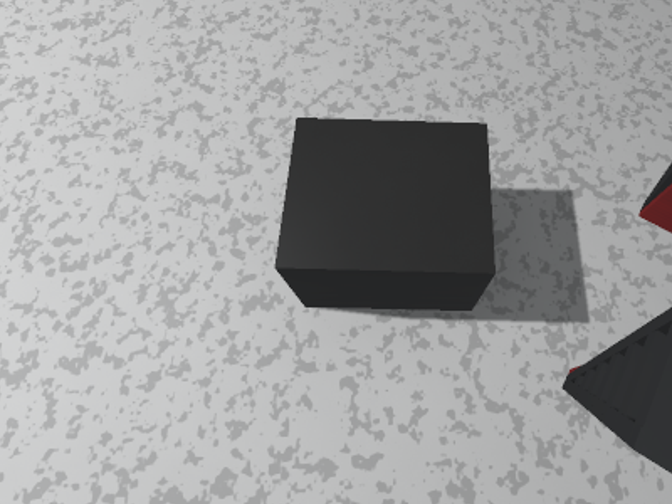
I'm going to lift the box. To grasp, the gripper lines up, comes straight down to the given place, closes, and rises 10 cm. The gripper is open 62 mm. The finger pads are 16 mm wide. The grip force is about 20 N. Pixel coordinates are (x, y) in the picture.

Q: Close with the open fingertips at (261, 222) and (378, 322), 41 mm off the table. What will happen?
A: It slips out as the fingers close.
